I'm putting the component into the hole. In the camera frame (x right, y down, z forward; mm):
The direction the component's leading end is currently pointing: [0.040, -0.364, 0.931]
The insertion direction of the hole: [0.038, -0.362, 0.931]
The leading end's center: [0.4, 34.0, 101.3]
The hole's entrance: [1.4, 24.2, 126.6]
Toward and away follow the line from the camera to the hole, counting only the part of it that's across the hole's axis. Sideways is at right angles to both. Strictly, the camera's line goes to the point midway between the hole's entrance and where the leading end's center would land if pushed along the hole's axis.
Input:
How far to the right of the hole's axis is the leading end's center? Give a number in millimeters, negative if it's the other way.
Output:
0.0

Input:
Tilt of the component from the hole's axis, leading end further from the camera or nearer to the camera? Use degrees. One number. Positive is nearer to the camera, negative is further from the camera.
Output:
0

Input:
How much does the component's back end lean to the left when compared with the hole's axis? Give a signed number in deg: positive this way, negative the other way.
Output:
0
